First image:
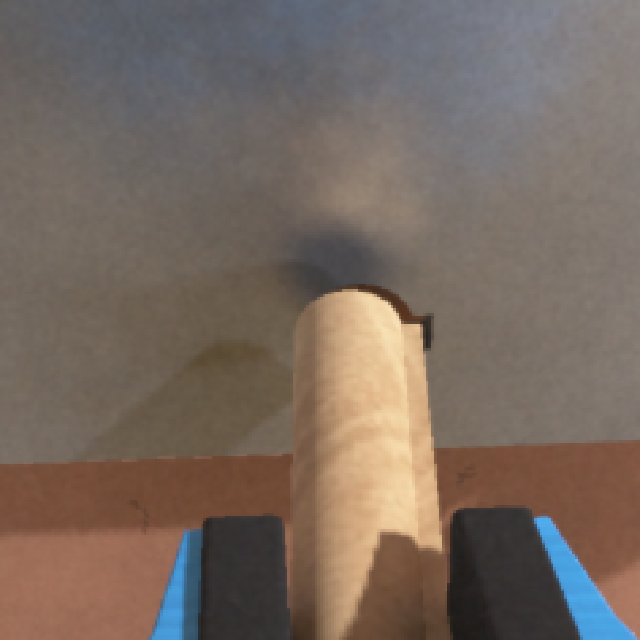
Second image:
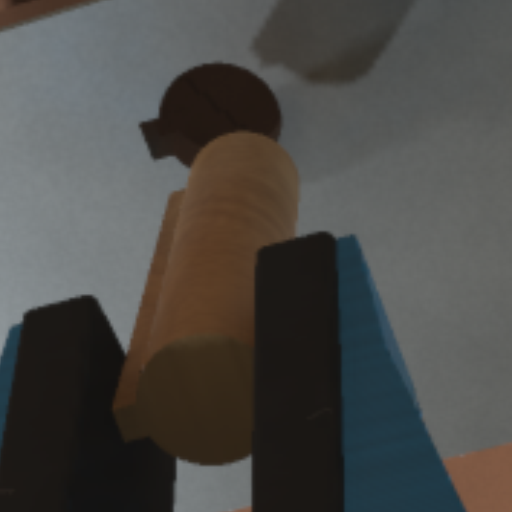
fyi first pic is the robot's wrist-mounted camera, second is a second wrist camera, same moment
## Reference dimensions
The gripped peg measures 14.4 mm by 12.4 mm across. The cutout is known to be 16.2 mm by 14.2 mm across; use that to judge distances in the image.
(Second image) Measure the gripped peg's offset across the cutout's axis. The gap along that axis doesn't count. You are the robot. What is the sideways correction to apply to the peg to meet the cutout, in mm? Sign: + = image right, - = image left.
-4.0 mm
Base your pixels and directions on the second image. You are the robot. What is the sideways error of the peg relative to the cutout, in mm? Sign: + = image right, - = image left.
+4.0 mm
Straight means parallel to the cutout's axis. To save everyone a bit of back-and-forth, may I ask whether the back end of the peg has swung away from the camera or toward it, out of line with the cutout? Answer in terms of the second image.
Toward
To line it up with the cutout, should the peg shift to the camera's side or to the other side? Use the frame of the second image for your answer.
the camera's side
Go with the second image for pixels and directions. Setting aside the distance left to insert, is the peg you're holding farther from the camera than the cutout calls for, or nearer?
Farther
